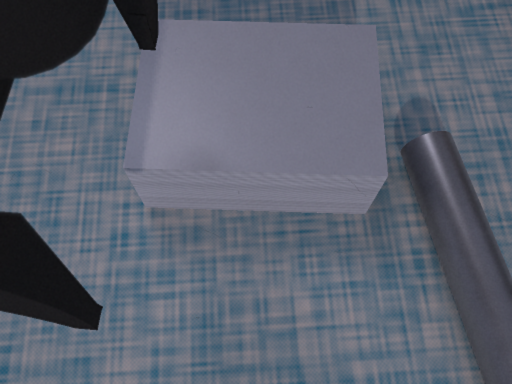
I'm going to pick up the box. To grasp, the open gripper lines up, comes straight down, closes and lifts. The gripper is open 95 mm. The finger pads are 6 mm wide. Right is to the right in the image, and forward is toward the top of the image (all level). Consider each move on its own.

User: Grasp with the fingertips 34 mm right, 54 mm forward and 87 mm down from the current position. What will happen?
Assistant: A finger hits the box on the way in.

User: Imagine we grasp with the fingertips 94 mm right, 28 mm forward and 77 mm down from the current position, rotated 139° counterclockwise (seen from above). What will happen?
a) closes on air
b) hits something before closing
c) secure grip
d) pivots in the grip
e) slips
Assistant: e

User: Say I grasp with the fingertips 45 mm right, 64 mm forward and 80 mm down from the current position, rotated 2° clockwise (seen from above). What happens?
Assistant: It's held firmly, and lifts cleanly.

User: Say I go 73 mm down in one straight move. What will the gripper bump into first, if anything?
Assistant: The box

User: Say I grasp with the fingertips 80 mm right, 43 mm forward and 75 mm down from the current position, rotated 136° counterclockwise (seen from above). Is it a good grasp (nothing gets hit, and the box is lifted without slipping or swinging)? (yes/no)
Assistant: no

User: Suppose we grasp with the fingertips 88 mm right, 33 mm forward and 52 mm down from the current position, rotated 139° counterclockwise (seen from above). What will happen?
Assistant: It slips out as the fingers close.

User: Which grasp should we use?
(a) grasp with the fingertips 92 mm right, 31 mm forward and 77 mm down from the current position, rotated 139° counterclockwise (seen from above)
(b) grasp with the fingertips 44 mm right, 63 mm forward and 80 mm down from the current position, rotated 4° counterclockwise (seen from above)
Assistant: (b)

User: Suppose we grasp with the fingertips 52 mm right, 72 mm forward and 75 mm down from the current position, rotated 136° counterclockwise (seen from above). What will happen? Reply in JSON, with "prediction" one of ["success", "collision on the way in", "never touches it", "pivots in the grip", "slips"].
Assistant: {"prediction": "collision on the way in"}

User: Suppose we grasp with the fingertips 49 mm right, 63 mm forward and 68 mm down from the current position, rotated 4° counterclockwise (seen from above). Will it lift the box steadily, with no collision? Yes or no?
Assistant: Yes

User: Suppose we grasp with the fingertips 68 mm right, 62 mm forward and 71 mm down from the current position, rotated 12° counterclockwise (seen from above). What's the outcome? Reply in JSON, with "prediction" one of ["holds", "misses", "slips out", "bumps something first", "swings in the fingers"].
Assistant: {"prediction": "holds"}
